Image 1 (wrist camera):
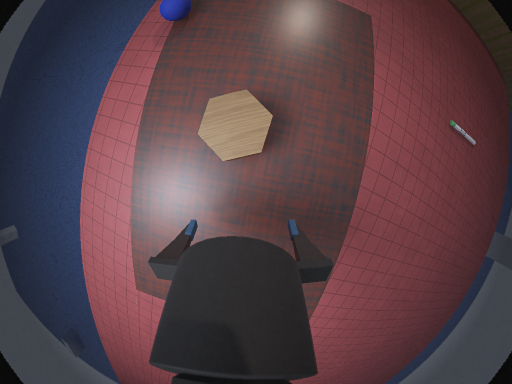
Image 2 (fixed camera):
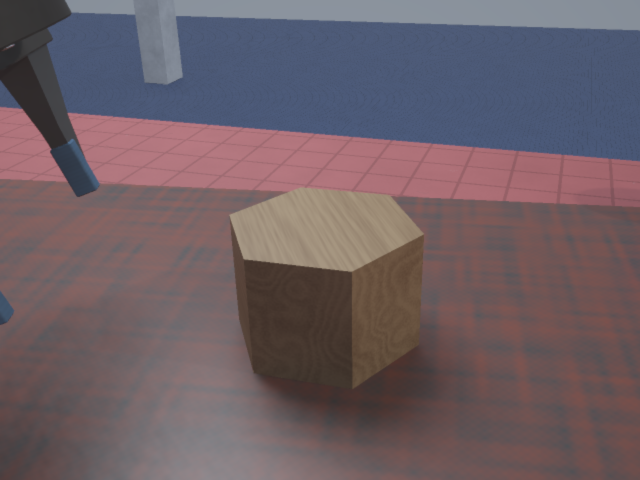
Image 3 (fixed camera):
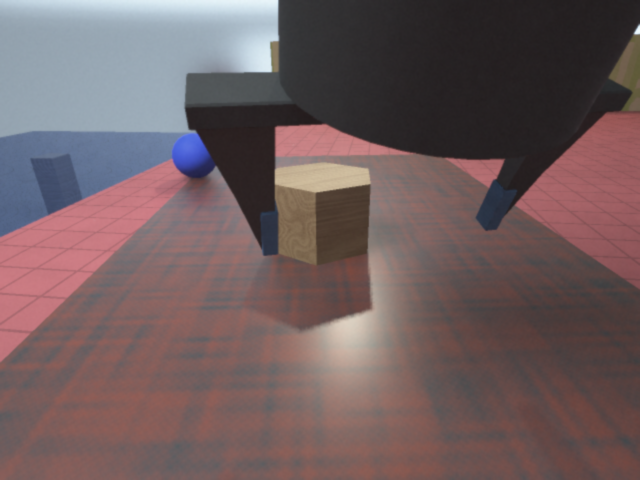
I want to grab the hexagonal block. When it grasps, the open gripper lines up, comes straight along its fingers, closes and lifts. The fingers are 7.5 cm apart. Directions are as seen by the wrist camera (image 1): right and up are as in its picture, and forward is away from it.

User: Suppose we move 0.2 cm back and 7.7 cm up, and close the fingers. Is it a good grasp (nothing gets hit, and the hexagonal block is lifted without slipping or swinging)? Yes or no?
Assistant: Yes
